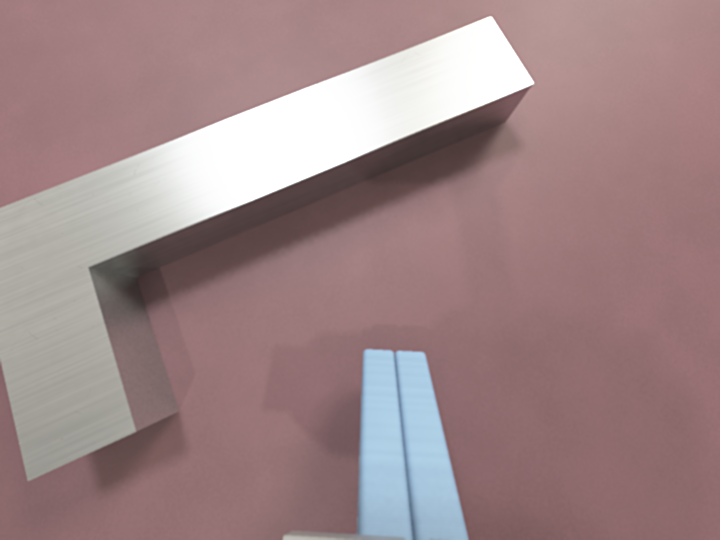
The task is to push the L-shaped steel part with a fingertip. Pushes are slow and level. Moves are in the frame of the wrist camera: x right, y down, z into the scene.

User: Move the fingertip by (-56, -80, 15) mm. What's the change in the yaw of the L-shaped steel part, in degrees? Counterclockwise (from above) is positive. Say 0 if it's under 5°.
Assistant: 28

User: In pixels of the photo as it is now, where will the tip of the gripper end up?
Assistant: (224, 121)

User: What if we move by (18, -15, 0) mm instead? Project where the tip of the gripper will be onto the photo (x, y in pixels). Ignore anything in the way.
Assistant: (453, 317)

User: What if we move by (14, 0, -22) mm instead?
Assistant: (465, 399)

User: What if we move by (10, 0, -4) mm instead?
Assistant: (430, 371)
